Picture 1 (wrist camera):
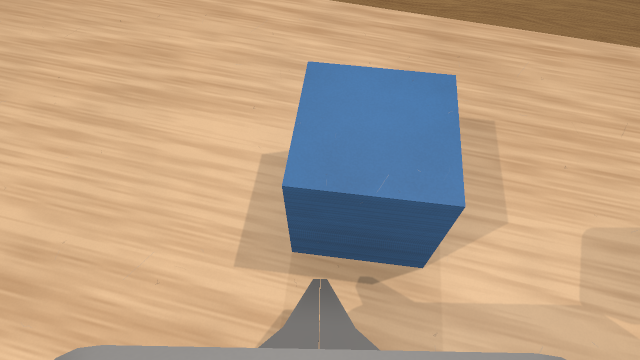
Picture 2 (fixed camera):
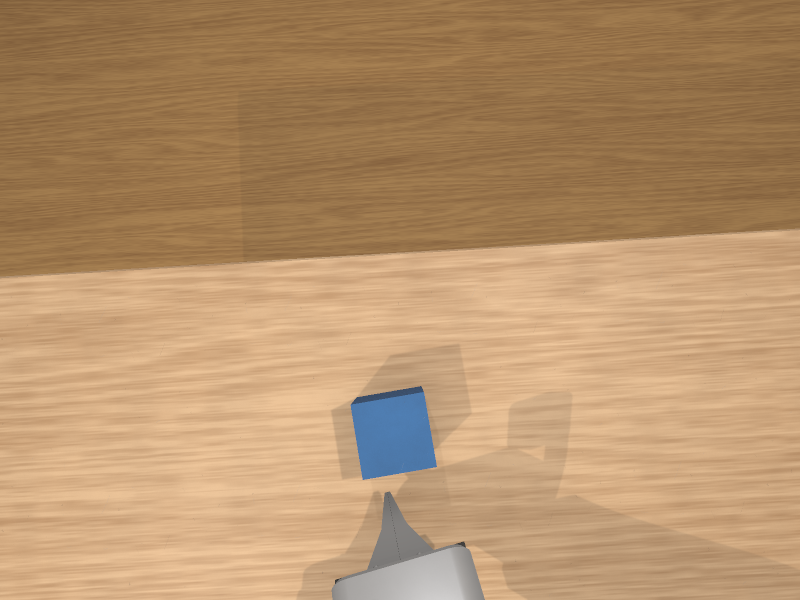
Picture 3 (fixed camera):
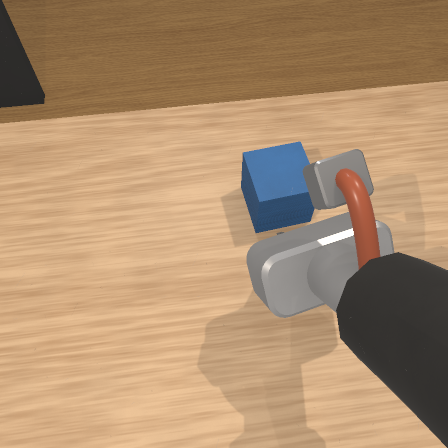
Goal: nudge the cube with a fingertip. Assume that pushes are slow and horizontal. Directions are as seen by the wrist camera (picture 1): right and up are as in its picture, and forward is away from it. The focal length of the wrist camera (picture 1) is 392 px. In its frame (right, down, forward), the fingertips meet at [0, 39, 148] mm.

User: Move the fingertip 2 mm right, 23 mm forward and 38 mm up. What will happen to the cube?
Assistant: It slides, and turns clockwise by about 20° (seen from above).

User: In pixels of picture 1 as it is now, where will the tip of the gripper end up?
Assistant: [323, 183]

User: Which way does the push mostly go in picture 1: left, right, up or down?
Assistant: up

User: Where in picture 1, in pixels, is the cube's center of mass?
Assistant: [368, 169]
